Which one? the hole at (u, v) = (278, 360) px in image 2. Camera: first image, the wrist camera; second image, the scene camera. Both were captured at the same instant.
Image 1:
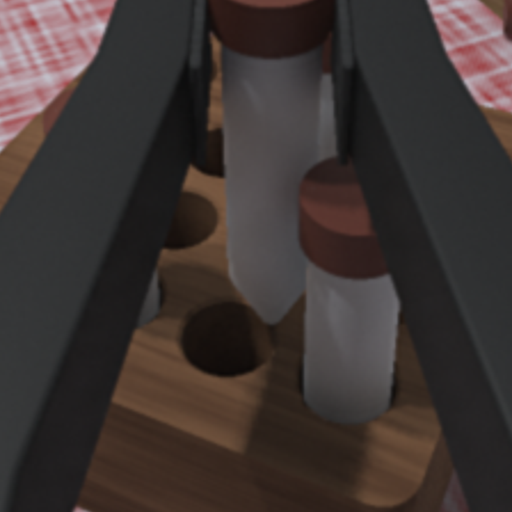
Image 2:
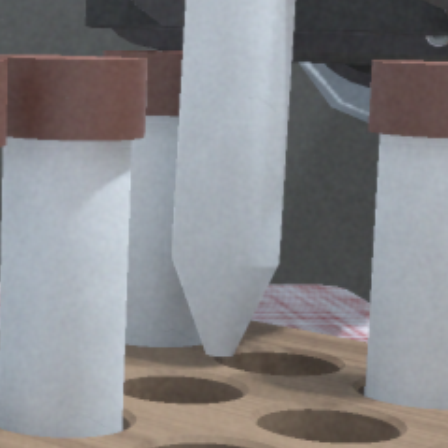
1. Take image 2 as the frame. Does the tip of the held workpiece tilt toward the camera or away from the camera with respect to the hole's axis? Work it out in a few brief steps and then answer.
If it were straight, the held workpiece would be seen about 77° from end-on
It's seen about 81° from end-on
Its rear end leans 81 - 77 = 4° away from the camera, so its tip points toward the camera
So: toward
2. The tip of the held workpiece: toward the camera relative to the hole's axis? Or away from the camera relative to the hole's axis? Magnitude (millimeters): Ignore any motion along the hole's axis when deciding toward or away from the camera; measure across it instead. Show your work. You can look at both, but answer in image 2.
Image 2: tip at (219, 354), hole at (278, 360)
Image 1: tip at (271, 315), hole at (228, 335)
Let g be the gap along the axis, d the offset away from image 2's camera, and s the offset to the right in image 2
s ≈ -7.9 mm
In image 2 it looks 0.3 mm out along the axis: 0.98 g + 0.22 d = 0.3
In image 1 it looks 3.0 mm out along the axis: 0.65 g - 0.76 d - 0.1 s = 3.0
Solving: g = 0.8 mm, d = -2.2 mm
So: toward, 2.2 mm
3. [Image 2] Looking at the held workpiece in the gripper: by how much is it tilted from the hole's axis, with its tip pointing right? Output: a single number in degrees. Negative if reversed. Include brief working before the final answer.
Tip at (219, 354)
30 mm back along its center line: (232, 129)
If it were straight, that would be at (229, 129)
The difference has a component of 3.4 px right
At about 7.71 px/mm, that's 3.4 / 7.71 = 0.4 mm
Its rear end leans asin(0.4 / 30) = 1° that way, so its tip points left
So: -1
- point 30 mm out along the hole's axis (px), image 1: (224, 203)
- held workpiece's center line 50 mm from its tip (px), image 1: (271, 96)
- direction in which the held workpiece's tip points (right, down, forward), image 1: [0.00, 0.80, 0.61]
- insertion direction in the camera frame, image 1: [0.00, 0.84, 0.55]
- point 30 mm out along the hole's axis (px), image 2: (289, 136)
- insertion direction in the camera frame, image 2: [-0.02, 0.99, 0.14]
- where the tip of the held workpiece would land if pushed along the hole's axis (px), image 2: (219, 360)
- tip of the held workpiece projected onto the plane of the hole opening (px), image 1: (271, 318)
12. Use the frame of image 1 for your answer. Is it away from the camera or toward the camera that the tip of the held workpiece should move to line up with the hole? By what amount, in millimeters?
toward, 3.4 mm
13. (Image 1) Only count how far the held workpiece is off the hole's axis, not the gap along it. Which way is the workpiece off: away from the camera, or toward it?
away
